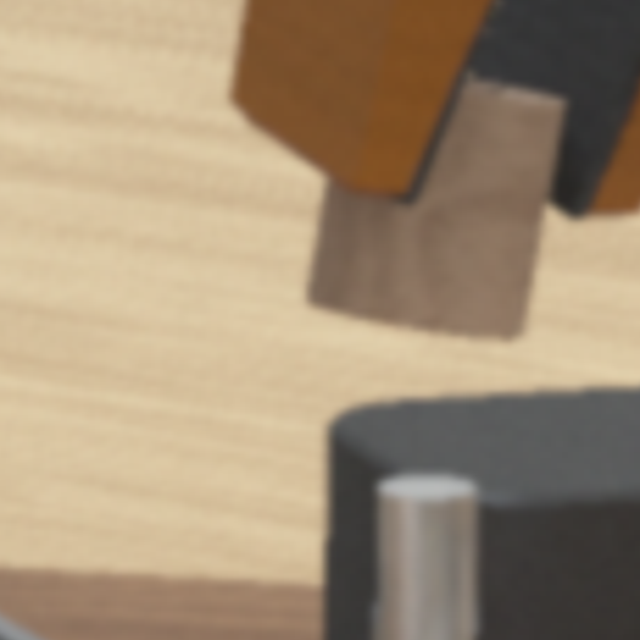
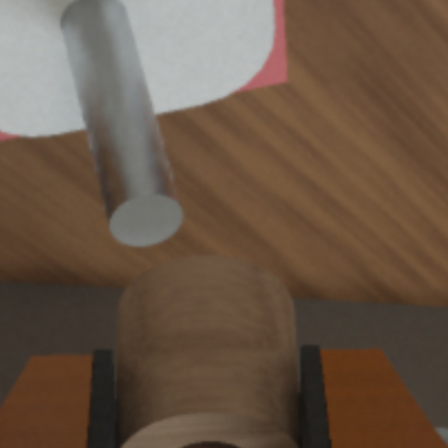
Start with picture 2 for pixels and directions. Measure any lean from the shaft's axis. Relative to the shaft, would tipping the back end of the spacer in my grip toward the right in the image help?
Yes
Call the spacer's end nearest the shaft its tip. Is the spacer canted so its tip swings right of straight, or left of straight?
Right
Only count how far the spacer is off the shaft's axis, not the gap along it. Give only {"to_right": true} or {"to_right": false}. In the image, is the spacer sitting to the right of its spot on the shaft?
{"to_right": true}
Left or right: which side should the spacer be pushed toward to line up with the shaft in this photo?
left
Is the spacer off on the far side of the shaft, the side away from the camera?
No
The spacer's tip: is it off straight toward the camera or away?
Away, by 3°.
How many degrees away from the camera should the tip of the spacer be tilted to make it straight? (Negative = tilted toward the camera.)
-3°
